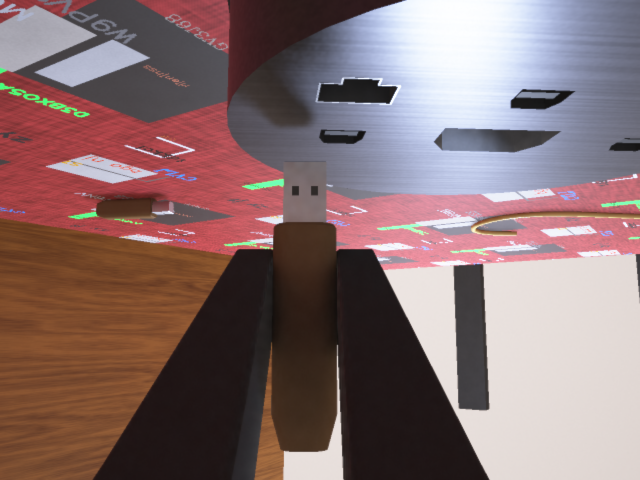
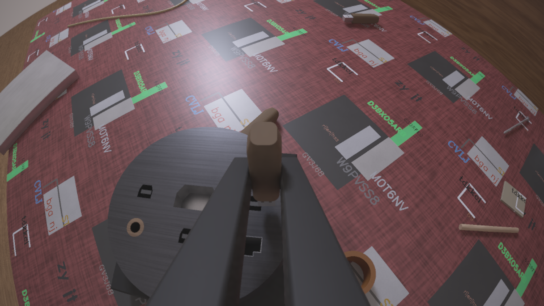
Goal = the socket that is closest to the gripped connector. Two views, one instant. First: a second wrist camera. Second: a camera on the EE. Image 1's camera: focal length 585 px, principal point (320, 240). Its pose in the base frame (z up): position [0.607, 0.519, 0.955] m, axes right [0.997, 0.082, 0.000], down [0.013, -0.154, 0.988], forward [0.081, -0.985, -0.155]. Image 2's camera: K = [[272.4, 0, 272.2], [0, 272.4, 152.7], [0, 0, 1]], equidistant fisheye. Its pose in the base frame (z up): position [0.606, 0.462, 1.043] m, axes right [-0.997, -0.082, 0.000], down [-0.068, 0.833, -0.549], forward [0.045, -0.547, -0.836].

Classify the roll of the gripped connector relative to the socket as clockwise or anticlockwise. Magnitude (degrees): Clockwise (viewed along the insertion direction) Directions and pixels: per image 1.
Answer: anticlockwise, 5°
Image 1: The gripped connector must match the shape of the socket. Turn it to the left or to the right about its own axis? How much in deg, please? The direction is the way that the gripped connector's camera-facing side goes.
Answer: right, 5°
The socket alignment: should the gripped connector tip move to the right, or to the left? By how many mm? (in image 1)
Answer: right, 6.9 mm
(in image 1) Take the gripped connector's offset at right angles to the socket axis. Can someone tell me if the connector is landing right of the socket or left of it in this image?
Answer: It's landing left of it.
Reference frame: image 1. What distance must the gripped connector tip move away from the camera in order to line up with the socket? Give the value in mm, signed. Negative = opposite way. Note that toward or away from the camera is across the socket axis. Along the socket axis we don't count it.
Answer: 0.7
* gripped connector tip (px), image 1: (305, 166)
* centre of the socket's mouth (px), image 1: (341, 137)
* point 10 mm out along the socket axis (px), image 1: (341, 187)
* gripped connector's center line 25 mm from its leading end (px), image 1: (305, 296)
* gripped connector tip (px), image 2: (266, 199)
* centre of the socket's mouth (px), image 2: (253, 203)
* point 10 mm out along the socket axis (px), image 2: (251, 194)
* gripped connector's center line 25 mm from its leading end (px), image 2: (265, 174)
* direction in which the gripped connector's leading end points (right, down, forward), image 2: [0.00, 0.55, 0.84]
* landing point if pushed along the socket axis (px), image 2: (267, 204)
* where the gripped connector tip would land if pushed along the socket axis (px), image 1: (305, 136)
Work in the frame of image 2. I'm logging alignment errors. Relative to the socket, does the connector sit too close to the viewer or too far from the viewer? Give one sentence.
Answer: It sits too close to the viewer.
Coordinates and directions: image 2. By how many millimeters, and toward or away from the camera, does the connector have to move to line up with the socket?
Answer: 1.4 mm away from the camera.
